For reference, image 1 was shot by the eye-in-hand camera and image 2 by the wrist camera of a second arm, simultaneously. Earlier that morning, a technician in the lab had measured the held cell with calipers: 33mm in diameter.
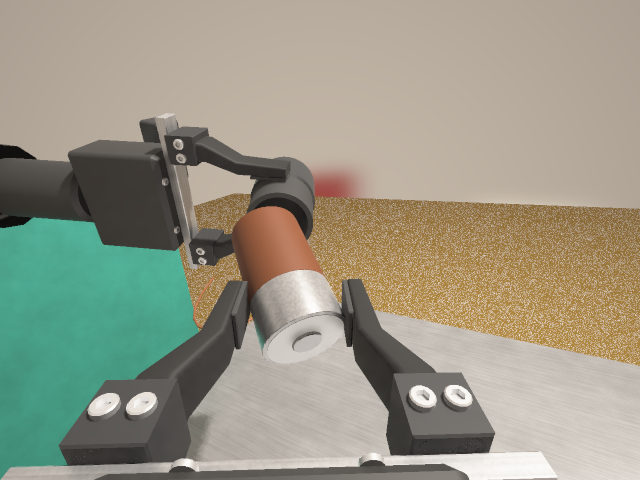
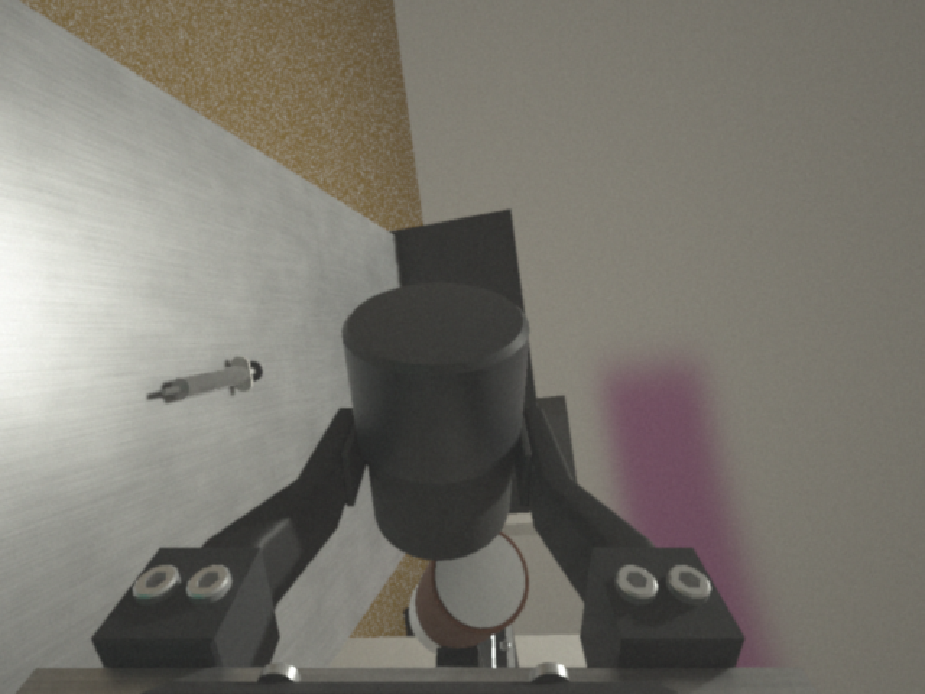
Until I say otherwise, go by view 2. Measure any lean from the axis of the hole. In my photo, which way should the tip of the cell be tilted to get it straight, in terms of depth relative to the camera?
Away from the camera

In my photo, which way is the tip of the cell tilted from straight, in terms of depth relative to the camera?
Toward the camera

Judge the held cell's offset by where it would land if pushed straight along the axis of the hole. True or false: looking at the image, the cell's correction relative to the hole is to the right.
False

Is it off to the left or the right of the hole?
right

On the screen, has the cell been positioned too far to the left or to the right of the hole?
It has been positioned too far to the right.

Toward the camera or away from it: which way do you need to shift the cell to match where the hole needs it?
Away

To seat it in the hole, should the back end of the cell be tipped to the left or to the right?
right
